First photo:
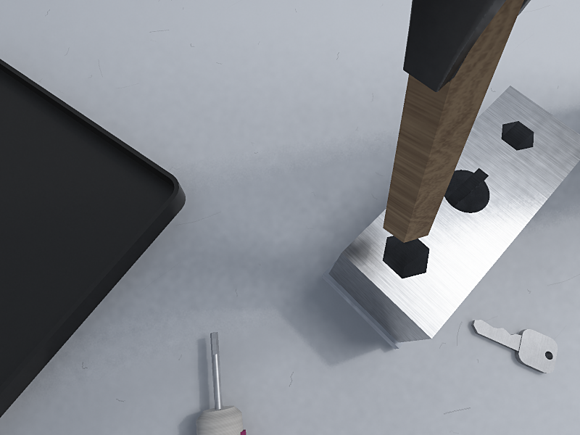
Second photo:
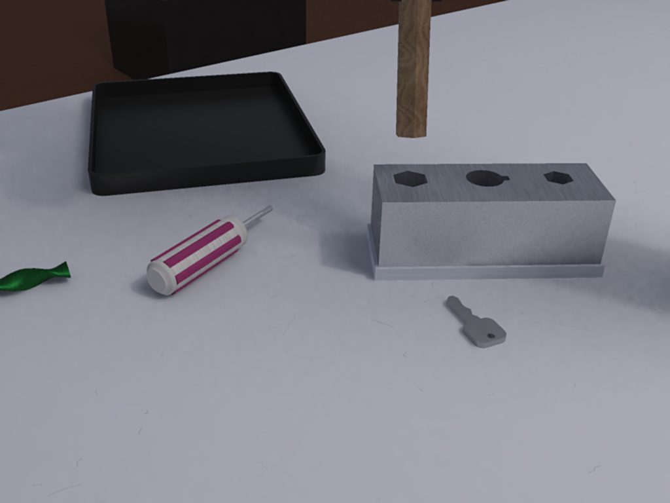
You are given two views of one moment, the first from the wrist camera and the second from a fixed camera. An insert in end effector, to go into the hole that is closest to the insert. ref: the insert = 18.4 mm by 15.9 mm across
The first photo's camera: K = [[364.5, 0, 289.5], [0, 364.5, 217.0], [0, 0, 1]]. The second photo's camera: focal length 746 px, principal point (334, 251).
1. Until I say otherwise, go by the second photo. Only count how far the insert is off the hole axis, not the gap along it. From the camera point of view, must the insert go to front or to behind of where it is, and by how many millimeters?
To front, 9.3 mm
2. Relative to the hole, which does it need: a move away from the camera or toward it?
toward
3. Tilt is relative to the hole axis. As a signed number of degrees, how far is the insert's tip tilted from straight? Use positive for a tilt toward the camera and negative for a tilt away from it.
+13°
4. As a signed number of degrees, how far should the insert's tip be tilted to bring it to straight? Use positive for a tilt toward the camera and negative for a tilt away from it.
-13°
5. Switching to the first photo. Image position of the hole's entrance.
(406, 254)
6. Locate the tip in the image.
(406, 220)
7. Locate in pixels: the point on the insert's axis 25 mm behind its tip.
(417, 181)
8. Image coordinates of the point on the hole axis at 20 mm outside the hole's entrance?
(424, 240)
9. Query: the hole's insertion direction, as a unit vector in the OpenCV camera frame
[-0.03, 0.36, 0.93]
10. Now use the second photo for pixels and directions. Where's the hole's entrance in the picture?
(410, 178)
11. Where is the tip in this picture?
(410, 135)
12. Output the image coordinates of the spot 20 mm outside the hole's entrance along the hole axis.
(412, 146)
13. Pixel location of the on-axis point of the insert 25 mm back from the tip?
(412, 90)
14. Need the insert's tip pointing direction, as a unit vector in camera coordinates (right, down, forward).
[0.00, 0.95, 0.31]
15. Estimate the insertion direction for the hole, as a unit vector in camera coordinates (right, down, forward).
[-0.02, 0.85, 0.53]
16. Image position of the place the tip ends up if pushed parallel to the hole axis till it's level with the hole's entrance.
(408, 171)
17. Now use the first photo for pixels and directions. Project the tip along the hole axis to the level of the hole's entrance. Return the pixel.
(389, 239)
